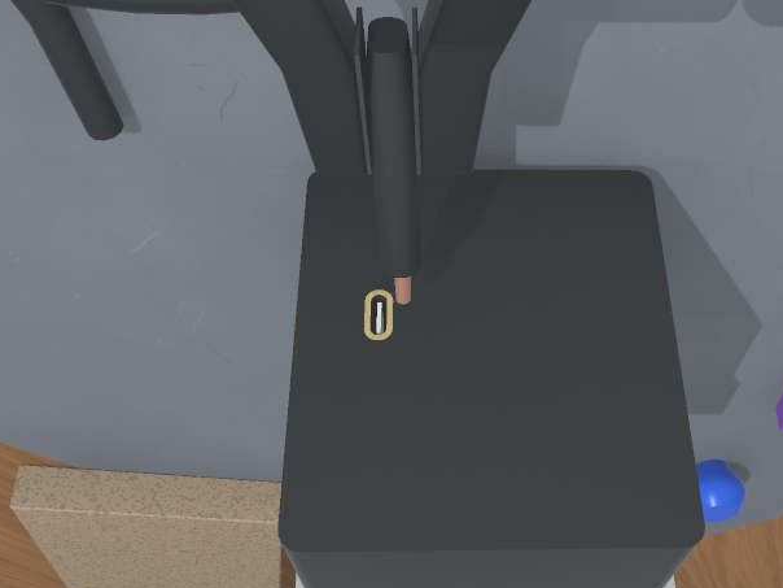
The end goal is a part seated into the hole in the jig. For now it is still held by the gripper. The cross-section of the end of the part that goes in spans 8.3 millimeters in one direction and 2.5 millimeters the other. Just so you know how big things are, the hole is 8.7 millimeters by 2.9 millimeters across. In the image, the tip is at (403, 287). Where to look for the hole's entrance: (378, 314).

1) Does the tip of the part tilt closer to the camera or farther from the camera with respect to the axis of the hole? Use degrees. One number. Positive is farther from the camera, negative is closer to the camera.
-9

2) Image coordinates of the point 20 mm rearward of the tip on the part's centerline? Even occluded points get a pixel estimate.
(397, 189)

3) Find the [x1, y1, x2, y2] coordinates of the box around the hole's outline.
[370, 295, 387, 335]

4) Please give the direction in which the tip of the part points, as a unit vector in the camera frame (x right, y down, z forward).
[-0.02, 0.57, 0.82]

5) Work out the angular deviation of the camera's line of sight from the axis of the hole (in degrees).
36

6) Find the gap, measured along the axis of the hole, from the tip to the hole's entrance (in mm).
6.0

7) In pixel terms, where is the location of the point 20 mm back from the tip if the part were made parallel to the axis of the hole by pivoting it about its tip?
(397, 204)

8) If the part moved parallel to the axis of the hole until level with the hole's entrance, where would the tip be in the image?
(405, 308)
